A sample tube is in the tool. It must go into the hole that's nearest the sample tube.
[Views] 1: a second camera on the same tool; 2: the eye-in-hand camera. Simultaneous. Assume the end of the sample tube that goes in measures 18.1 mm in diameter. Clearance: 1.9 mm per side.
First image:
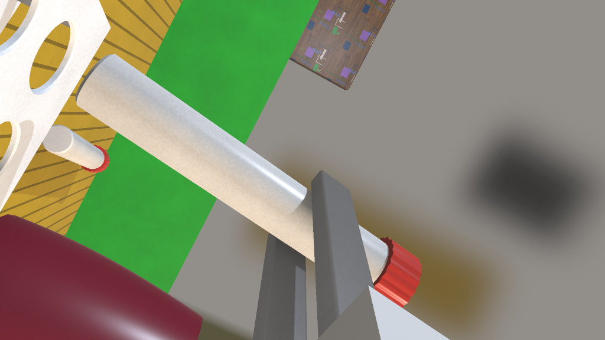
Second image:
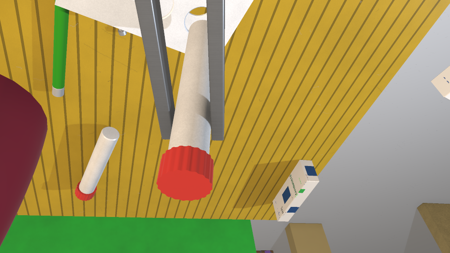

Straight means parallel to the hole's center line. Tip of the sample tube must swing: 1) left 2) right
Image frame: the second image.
1
